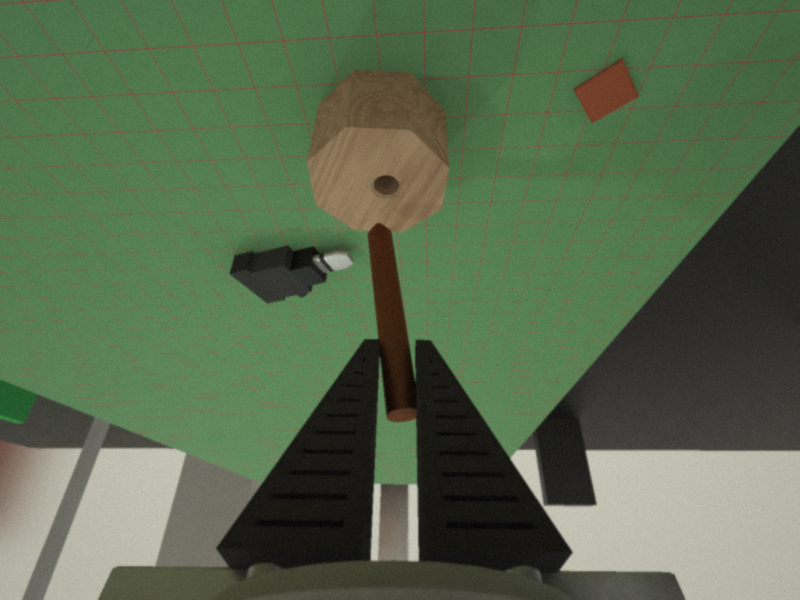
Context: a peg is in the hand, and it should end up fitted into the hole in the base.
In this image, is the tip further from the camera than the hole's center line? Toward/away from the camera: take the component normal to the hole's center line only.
yes

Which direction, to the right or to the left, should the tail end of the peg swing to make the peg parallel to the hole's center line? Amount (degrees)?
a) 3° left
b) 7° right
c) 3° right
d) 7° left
d

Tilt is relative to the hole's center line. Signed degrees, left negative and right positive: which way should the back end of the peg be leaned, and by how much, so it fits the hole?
-7°

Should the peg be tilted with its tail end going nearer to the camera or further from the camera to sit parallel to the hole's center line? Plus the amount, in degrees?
further, 7°

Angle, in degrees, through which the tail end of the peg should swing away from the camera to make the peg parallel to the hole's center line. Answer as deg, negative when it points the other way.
7

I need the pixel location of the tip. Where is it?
(378, 225)

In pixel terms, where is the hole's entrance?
(386, 187)

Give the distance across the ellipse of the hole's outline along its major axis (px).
26 px

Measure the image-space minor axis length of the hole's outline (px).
19 px

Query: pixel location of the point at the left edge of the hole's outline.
(373, 186)

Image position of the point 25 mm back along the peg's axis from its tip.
(385, 277)

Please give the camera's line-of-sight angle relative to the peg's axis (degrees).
42°

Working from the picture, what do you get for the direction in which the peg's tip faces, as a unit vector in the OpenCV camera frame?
[-0.12, -0.78, 0.61]

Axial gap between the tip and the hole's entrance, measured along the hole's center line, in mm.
9 mm

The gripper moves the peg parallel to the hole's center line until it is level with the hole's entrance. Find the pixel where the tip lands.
(379, 207)

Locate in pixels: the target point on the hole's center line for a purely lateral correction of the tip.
(385, 205)
